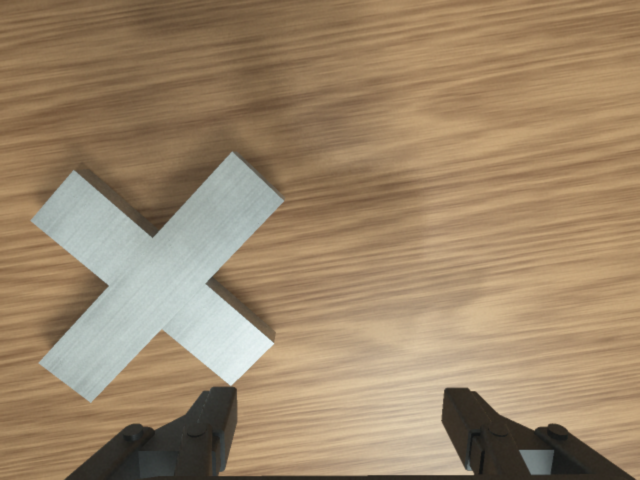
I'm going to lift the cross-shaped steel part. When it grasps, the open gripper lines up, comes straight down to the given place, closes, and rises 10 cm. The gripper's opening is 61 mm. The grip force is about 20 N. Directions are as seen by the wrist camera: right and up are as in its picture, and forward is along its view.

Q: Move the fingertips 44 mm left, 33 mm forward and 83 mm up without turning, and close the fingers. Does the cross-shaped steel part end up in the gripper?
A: No.

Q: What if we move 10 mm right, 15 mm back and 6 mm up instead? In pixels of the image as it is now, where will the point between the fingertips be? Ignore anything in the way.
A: (380, 405)

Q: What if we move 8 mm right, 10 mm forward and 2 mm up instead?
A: (363, 387)

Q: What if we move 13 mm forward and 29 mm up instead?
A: (338, 299)

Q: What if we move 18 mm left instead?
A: (280, 404)

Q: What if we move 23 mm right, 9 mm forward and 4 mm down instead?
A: (409, 406)

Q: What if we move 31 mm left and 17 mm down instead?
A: (235, 461)

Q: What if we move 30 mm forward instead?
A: (336, 372)
